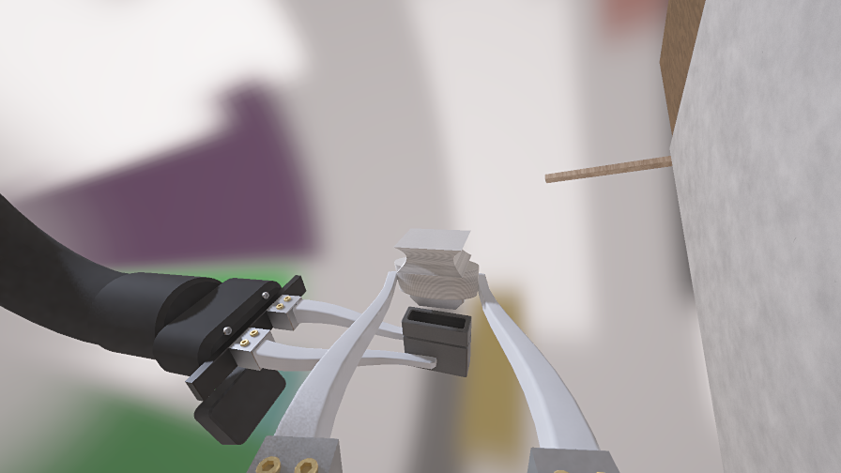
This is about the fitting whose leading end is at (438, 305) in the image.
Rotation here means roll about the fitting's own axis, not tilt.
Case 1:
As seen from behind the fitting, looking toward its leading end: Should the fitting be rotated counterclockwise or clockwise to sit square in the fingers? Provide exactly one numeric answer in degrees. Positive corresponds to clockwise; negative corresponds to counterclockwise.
-15
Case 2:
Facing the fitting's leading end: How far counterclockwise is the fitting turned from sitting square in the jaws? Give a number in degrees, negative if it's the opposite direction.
15
